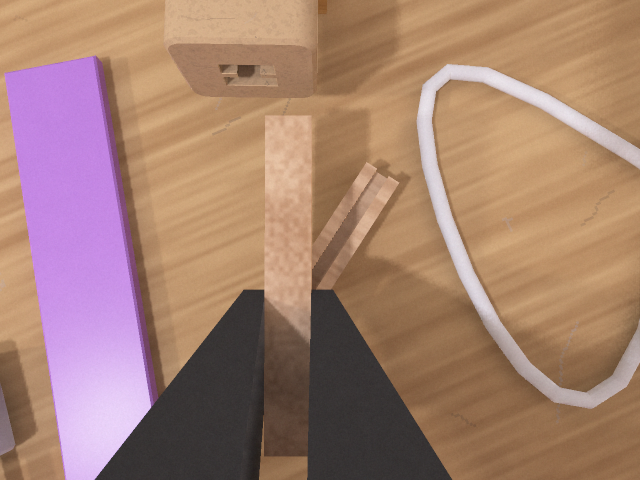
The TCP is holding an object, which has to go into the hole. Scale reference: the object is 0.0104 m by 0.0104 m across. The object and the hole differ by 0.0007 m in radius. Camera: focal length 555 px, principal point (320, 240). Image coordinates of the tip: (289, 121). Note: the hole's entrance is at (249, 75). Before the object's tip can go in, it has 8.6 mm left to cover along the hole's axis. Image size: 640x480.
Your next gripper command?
Tilt the object's rear end 3.1° toward the viewer, pivoting on its tip. Move the object 10 mm to the left and 5 mm toward the viewer. Then slide it straight in.
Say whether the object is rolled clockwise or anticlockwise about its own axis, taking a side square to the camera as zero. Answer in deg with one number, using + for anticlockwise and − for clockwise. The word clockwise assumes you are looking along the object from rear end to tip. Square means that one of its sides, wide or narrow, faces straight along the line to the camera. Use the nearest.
3.2
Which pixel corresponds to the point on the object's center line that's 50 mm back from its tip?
(289, 334)
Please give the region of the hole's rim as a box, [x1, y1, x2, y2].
[220, 64, 276, 86]
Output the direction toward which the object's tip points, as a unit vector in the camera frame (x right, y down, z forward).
[0.00, -1.00, 0.04]
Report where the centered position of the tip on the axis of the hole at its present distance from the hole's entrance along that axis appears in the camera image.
(248, 112)
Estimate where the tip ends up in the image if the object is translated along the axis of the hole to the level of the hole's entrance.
(290, 85)
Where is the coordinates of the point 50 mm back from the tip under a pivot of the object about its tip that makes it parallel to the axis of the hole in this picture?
(284, 335)
